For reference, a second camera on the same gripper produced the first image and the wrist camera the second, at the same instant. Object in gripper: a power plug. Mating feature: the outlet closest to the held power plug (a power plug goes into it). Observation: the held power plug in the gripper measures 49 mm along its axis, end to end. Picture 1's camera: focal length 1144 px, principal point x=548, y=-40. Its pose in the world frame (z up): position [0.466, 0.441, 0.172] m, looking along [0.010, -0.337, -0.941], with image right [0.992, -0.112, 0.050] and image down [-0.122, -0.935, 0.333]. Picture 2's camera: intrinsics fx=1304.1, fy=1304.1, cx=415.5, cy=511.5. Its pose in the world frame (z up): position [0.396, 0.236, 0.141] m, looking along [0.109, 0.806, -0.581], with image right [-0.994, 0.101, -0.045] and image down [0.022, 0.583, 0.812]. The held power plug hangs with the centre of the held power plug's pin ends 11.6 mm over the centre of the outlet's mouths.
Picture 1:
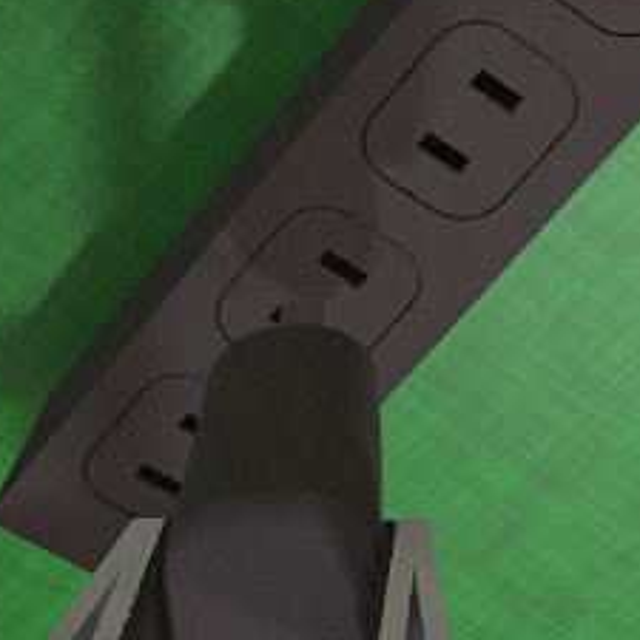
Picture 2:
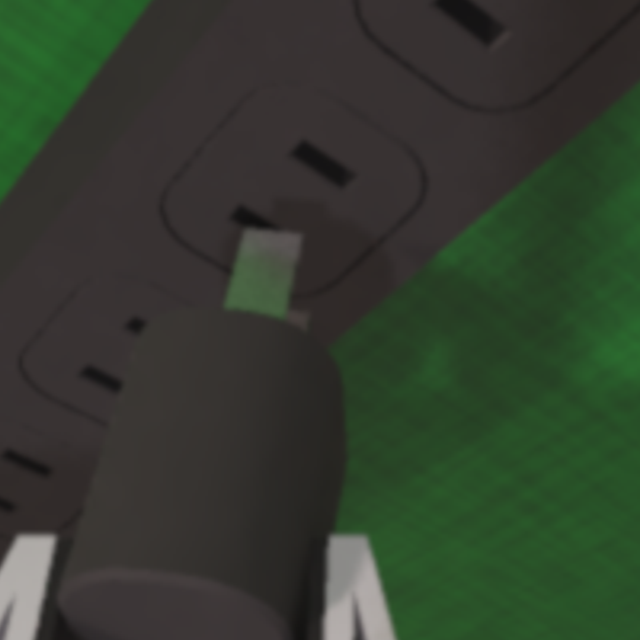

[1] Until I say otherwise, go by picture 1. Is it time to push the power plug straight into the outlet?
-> Not yet. Tilt the power plug's tail end 3.6° to the left and 4.2° away from the viewer, pivoting on its leading end. Turn it 39.0° clockwise, as seen from its tail end. Shift the power plug 0.9 mm away from the viewer. Then guide it straight in.
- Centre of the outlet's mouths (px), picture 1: x=318, y=298
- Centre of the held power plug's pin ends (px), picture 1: x=308, y=342
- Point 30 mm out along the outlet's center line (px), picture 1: x=285, y=440
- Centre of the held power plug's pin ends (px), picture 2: x=280, y=274
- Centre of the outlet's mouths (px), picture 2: x=291, y=199
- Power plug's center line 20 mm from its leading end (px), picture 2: x=245, y=415
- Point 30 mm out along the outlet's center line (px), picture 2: x=262, y=393
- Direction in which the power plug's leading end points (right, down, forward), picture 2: [0.13, -0.84, 0.53]
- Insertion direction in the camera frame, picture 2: [0.05, -0.81, 0.58]
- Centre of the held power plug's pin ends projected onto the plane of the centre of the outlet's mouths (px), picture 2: x=290, y=205
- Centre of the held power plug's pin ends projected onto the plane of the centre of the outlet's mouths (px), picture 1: x=319, y=293
